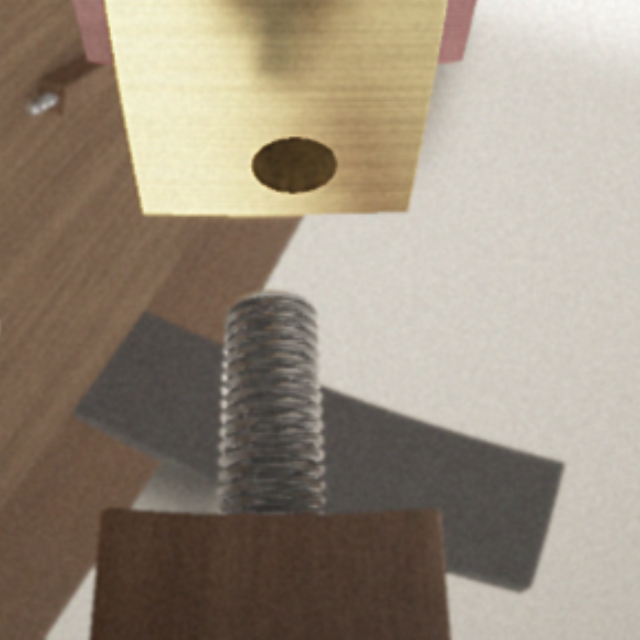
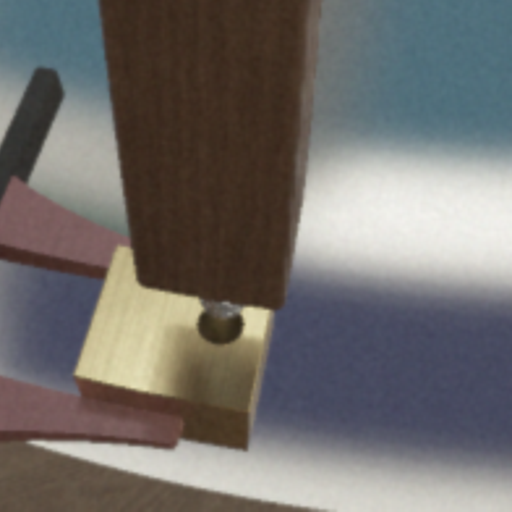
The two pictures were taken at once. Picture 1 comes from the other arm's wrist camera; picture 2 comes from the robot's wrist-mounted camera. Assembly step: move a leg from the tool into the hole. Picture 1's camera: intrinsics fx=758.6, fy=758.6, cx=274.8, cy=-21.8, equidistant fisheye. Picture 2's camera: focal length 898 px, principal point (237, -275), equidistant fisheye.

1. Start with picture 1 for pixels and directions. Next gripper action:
Shift the leg 2.2 mm right and 1.0 mm to the near side. Then slide it straight in.
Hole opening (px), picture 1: (294, 166)
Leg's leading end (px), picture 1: (271, 311)
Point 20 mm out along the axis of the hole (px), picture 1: (298, 346)
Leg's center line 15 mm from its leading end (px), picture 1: (271, 474)
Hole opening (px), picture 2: (220, 324)
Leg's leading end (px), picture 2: (223, 298)
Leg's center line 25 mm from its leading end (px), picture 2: (222, 225)
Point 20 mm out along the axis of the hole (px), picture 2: (219, 276)
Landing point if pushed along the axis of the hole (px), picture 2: (223, 335)
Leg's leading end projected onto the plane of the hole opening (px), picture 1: (272, 173)
